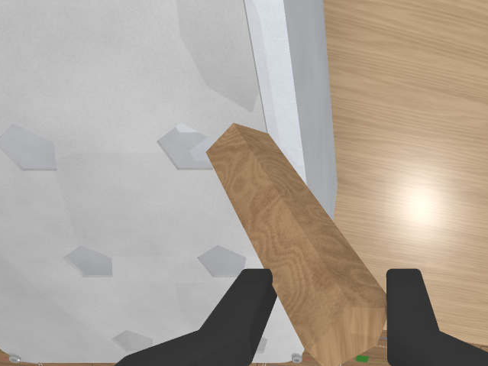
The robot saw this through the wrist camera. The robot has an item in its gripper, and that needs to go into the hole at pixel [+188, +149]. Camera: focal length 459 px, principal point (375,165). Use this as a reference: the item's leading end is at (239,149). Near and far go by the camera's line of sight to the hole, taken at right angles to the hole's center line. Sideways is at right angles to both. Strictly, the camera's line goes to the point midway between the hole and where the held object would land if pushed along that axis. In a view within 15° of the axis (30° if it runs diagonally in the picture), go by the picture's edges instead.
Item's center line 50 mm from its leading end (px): (292,238)
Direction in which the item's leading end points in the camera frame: [-0.51, -0.51, 0.69]
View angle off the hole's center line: 40°
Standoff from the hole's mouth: 14 mm
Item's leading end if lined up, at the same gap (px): (176,170)
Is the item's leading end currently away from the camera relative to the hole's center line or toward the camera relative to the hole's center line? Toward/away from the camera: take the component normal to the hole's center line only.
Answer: Toward
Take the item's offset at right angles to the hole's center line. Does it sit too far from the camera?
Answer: No.
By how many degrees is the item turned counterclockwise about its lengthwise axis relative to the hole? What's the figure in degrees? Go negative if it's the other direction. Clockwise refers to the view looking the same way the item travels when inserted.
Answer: 0
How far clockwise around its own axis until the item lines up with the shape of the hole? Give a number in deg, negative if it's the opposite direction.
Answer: 0
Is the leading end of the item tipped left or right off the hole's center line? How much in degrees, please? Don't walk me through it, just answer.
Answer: Left, 26°
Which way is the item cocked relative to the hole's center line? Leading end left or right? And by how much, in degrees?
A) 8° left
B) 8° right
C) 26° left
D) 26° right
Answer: C
